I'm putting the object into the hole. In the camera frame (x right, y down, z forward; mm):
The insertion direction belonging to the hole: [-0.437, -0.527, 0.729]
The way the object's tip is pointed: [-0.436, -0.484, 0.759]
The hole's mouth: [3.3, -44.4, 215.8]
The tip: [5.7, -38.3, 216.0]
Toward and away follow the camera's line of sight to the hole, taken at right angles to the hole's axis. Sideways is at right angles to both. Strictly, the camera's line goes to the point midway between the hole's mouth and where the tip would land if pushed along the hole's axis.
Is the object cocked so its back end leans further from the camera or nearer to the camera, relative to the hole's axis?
nearer

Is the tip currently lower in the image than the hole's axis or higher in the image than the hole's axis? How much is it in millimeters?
lower, 3.1 mm

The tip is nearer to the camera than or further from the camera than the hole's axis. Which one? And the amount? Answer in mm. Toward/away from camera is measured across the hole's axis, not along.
further, 4.0 mm

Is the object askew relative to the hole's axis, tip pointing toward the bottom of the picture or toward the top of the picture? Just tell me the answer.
down
